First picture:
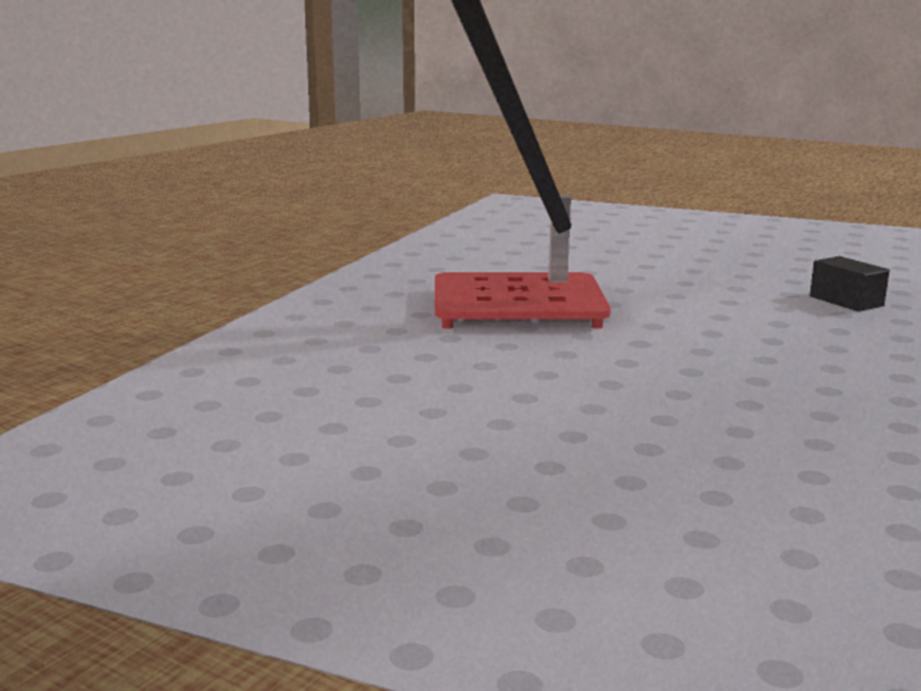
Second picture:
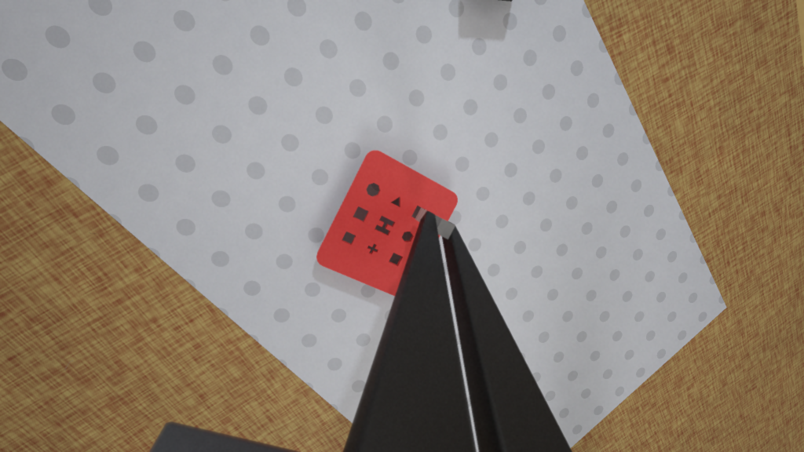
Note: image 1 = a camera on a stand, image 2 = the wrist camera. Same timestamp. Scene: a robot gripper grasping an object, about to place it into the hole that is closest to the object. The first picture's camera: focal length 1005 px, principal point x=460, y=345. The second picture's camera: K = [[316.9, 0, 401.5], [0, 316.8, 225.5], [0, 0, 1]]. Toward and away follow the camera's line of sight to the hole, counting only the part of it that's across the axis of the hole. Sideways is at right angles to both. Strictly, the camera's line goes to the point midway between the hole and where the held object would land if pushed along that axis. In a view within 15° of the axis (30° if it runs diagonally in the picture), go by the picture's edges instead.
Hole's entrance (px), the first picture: x=557, y=298
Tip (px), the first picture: x=557, y=279
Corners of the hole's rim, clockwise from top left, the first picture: x=547, y=296, x=565, y=296, x=567, y=301, x=549, y=301
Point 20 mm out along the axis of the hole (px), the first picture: x=559, y=253
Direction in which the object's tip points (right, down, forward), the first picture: [-0.01, 0.94, 0.33]
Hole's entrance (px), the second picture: x=419, y=213
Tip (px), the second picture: x=423, y=216
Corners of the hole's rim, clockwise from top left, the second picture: x=417, y=205, x=428, y=210, x=422, y=222, x=411, y=216
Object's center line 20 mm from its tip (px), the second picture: x=434, y=222
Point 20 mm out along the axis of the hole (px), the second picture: x=429, y=219
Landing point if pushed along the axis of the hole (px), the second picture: x=419, y=213
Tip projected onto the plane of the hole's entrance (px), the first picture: x=557, y=298
